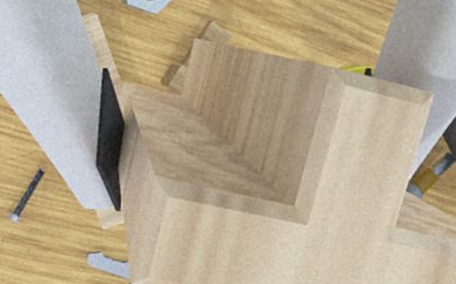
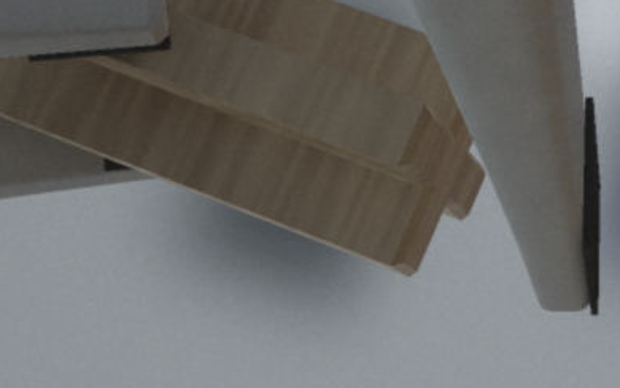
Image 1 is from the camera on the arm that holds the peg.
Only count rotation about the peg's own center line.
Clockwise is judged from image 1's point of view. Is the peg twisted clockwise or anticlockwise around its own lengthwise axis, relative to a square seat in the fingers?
Clockwise
